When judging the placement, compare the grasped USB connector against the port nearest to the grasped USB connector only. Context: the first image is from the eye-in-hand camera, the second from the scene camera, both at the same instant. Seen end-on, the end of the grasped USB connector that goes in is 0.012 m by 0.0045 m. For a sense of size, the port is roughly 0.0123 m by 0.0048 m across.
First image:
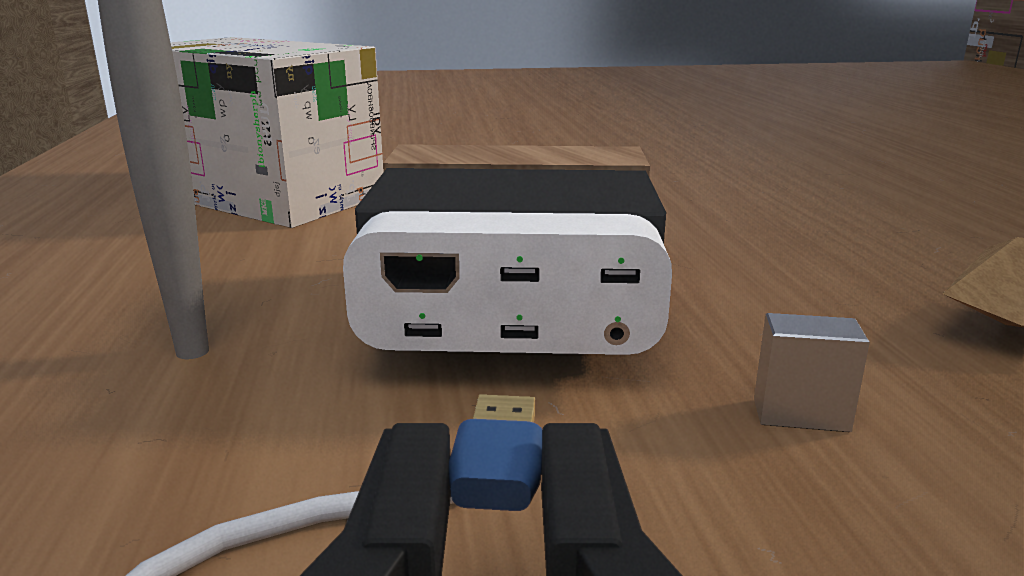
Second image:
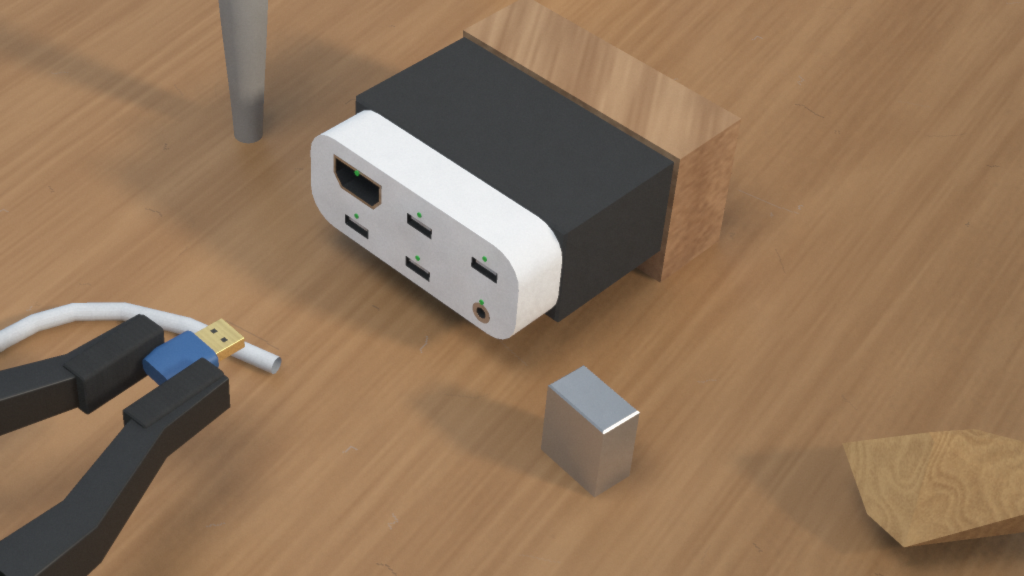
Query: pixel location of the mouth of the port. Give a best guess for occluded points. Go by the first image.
(519, 274)
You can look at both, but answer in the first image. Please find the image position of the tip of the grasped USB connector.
(507, 404)
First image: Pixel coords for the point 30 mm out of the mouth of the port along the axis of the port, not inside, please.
(516, 313)
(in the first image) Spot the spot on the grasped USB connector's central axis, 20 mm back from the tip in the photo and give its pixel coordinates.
(496, 459)
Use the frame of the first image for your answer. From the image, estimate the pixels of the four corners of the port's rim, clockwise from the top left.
(500, 267), (539, 267), (539, 281), (500, 281)
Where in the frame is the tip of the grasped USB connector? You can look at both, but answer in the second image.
(233, 332)
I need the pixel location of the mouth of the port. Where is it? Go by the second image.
(419, 226)
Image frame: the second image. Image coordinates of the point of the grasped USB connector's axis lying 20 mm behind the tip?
(182, 360)
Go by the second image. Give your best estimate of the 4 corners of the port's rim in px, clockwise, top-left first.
(407, 212), (431, 229), (431, 239), (406, 223)
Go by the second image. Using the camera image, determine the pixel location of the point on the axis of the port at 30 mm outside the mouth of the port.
(356, 264)
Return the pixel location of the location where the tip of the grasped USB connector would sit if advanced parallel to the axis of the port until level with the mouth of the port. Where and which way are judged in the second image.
(419, 218)
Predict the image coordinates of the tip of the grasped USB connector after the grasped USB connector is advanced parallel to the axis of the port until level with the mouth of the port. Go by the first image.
(519, 263)
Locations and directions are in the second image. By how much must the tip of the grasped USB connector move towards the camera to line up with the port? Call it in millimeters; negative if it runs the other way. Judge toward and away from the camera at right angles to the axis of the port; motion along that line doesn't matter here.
-2.8
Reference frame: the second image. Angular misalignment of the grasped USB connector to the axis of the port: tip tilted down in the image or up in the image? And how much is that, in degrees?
2° down
